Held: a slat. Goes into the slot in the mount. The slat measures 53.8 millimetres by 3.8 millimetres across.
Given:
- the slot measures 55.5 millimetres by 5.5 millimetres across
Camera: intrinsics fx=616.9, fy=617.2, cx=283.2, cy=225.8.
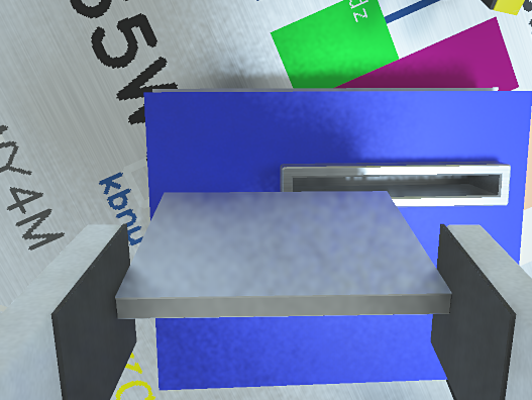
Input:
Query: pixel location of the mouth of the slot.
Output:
(397, 186)

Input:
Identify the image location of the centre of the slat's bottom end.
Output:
(276, 199)

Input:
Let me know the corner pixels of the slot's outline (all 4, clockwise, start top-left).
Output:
(293, 177), (500, 175), (499, 195), (293, 198)

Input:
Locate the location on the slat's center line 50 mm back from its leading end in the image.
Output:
(284, 293)

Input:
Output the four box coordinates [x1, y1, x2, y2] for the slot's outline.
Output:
[293, 175, 500, 198]

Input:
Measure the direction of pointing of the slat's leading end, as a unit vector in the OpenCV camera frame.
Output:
[-0.04, -0.36, 0.93]

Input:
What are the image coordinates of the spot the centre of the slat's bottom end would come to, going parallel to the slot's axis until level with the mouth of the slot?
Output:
(273, 191)

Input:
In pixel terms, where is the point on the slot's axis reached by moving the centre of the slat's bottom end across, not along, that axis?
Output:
(409, 193)

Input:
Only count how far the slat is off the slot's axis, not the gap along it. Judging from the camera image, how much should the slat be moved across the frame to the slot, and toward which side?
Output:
32.9 mm toward the right

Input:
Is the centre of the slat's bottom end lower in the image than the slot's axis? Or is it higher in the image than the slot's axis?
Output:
Lower

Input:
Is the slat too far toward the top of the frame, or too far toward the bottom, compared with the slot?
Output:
Too far toward the bottom

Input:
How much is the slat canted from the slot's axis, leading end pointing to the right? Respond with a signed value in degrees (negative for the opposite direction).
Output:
2

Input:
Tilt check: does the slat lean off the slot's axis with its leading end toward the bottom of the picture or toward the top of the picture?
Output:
Up

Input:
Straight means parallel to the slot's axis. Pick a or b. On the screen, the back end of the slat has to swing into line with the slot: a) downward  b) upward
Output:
b
